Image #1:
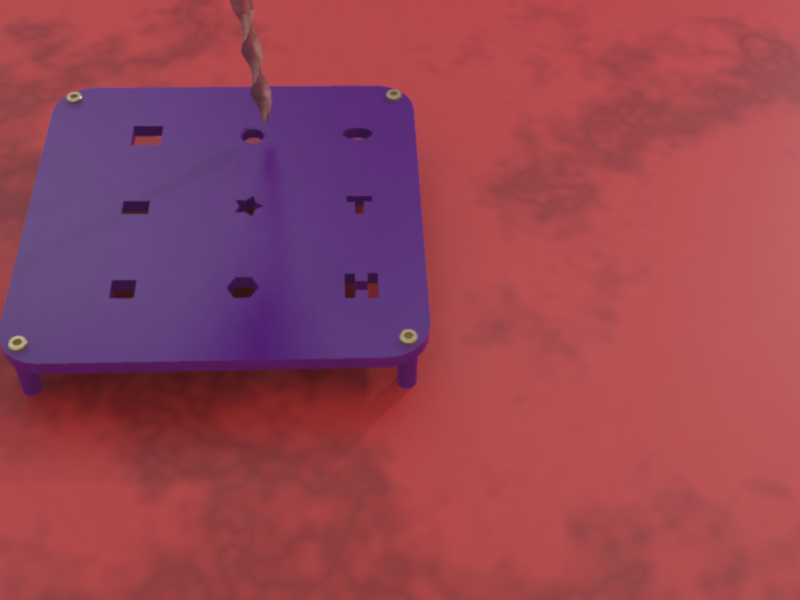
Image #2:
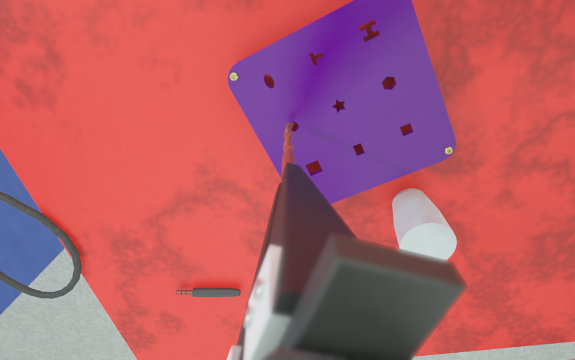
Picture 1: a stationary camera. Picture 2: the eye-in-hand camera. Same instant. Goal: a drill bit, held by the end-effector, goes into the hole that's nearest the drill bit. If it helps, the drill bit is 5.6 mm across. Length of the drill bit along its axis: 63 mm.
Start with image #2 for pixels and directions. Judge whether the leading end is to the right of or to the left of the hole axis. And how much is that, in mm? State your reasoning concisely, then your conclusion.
Leading end at [289, 124], hole at [292, 127]
Gap along the axis ≈ 6.5 mm
Pushed straight in, it lands at [290, 121]
Its miss has a component of 3.6 px left
Scale that way ≈ 1.75 px/mm
Offset = 3.6 / 1.75 = 2.1 mm
Answer: 2.1 mm left
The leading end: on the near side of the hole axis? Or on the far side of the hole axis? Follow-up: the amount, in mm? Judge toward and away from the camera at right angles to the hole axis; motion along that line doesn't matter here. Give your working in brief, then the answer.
Image #2: leading end at [289, 124], hole at [292, 127]
Image #1: leading end at [265, 116], hole at [252, 134]
Let g be the gap along the axis, d the offset away from image #2's camera, and s the offset to the right in image #2
s ≈ -2.1 mm
In image #2 it looks -0.9 mm out along the axis: 0.34 g + 0.94 d + 0.01 s = -0.9
In image #1 it looks 4.6 mm out along the axis: 0.77 g + 0.43 d - 0.47 s = 4.6
Solving: g = 6.5 mm, d = -3.3 mm
Answer: 3.3 mm to the near side
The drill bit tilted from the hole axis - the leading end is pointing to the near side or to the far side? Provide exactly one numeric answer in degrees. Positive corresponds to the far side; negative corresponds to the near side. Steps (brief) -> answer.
Leading end at [289, 124]
30 mm back along its center line: [288, 150]
If it were straight, that would be at [285, 145]
The difference has a component of 4.3 px to the far side
At about 1.91 px/mm, that's 4.3 / 1.91 = 2.3 mm
Its tail end leans asin(2.3 / 30) = 4° that way, so its leading end points to the near side
Answer: -4
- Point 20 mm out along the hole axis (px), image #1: [247, 75]
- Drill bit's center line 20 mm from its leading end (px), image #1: [253, 56]
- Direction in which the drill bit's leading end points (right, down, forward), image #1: [0.08, 0.66, 0.75]
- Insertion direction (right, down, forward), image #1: [-0.02, 0.67, 0.74]
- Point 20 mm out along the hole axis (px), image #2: [290, 140]
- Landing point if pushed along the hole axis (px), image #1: [266, 135]
